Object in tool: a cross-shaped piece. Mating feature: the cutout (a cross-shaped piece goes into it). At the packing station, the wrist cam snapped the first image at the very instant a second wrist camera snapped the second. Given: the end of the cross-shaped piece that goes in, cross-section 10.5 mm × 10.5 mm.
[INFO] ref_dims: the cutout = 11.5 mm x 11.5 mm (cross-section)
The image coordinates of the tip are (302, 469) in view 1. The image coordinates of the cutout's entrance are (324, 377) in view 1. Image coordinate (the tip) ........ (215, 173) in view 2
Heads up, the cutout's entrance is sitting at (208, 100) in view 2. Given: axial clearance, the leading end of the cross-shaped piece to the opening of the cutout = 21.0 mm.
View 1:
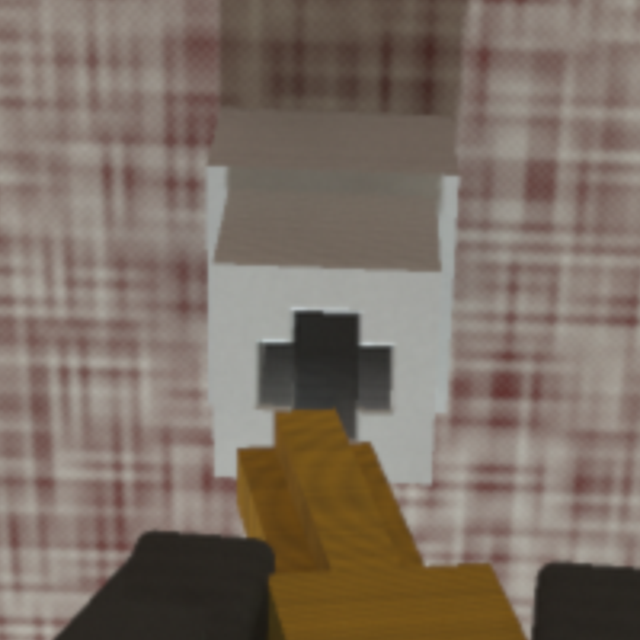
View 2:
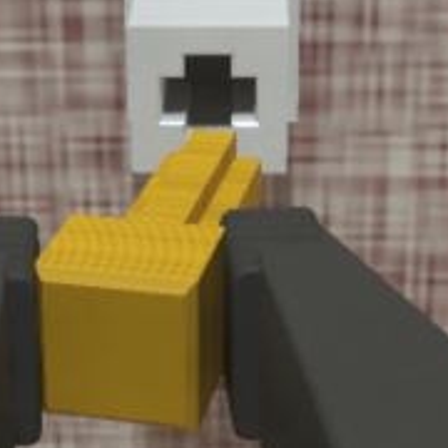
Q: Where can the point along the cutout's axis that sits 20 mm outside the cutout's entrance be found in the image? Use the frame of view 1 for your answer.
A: (318, 469)

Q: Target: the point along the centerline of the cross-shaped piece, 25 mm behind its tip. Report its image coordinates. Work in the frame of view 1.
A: (360, 625)

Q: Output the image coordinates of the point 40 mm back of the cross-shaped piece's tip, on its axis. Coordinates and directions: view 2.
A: (123, 336)

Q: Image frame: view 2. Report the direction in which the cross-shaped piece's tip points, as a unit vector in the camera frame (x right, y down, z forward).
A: [0.28, -0.35, 0.89]

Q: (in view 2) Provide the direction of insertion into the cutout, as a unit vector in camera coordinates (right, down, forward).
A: [0.09, -0.39, 0.92]

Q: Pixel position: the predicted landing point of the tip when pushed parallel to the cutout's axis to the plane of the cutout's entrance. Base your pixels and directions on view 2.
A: (218, 103)

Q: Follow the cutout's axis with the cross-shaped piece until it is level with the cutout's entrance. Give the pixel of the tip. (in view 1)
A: (310, 372)

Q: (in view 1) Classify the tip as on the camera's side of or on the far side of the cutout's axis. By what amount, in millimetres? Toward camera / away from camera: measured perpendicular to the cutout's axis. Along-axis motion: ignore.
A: camera's side, 0.3 mm

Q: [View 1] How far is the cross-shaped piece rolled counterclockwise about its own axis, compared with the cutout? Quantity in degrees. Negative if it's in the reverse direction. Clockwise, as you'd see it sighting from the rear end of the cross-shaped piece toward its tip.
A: 0

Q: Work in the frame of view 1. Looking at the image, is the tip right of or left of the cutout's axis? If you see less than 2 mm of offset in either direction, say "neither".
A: neither

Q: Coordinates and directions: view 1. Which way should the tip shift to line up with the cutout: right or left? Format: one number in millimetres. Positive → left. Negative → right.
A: -1.3

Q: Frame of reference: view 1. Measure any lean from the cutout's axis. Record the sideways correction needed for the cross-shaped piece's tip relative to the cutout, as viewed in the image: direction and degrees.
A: Right, 11°

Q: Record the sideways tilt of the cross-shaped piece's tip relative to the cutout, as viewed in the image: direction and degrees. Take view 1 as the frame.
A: Left, 11°

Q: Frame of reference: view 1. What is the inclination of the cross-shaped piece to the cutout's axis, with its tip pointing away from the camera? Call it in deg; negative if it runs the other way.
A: -1
